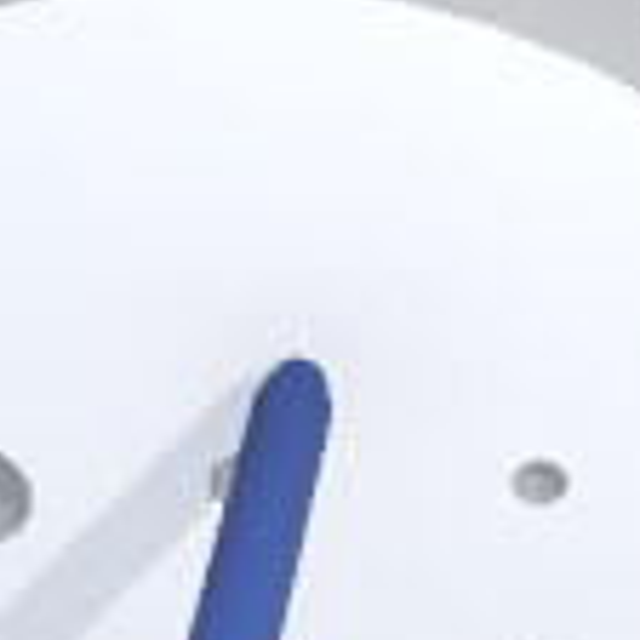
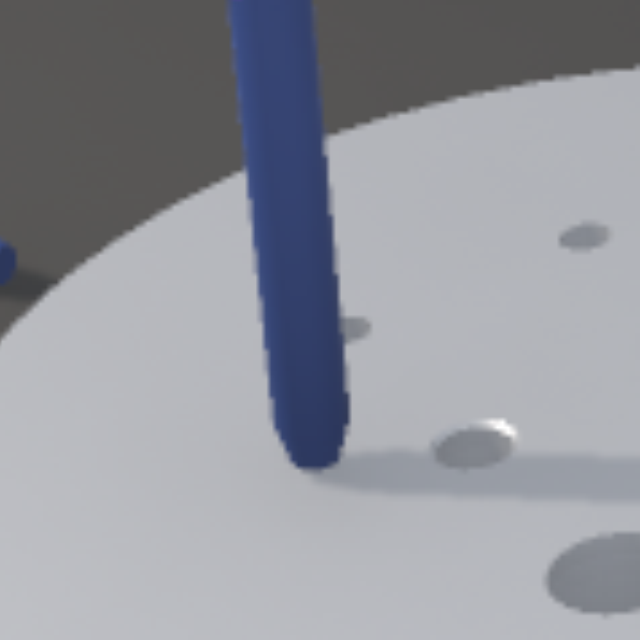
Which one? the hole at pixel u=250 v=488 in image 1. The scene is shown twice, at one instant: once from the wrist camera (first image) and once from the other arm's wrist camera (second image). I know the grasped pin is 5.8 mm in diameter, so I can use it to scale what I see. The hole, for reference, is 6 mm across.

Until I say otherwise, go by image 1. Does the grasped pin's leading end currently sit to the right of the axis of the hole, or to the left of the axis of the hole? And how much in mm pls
3 mm right
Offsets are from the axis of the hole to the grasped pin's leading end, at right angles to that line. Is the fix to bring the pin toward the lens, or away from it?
Away from the lens, 12 mm.
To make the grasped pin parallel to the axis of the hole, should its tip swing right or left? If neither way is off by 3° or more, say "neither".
Left
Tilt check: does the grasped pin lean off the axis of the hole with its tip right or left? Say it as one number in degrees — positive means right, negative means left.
5
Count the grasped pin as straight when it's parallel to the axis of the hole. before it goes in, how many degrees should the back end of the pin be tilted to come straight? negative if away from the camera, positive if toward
+3°
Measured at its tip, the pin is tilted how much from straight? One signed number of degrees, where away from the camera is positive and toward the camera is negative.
-3°
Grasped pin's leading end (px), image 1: [299, 379]
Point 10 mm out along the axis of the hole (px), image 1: [238, 574]
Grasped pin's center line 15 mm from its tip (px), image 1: [265, 515]
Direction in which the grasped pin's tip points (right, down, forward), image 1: [0.13, -0.66, 0.74]
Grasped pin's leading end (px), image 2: [315, 455]
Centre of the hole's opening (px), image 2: [473, 444]
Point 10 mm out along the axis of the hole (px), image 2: [456, 328]
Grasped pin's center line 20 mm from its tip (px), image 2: [292, 226]
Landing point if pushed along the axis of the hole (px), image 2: [317, 469]
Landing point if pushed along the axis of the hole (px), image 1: [300, 369]
